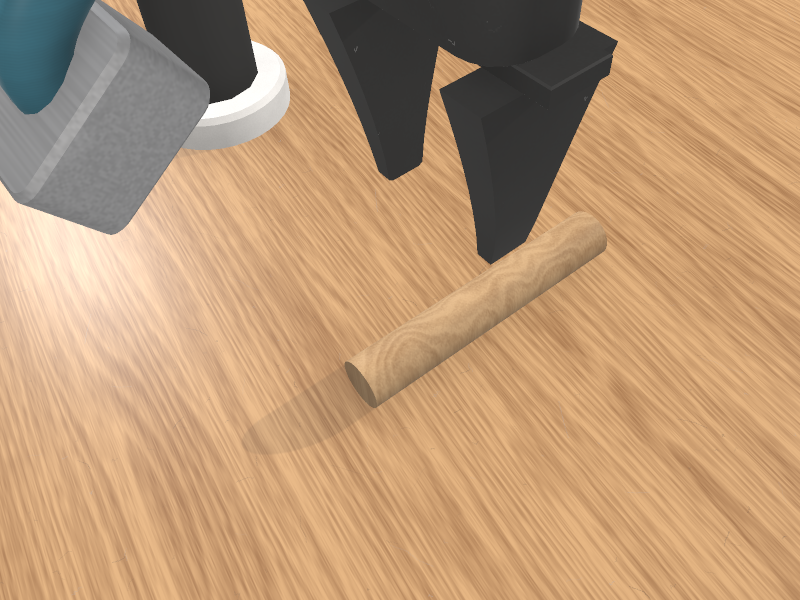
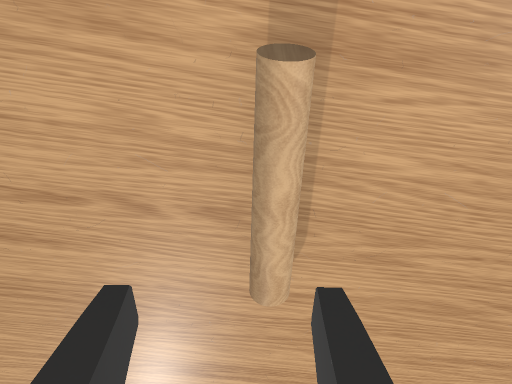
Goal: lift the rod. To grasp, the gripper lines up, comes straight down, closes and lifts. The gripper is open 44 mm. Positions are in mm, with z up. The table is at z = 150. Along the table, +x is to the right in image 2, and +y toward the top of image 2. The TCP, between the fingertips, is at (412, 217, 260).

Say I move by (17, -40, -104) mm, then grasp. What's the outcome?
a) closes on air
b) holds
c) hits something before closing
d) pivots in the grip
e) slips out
b

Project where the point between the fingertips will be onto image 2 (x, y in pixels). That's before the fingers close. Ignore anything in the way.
(272, 192)

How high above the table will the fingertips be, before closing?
7 mm
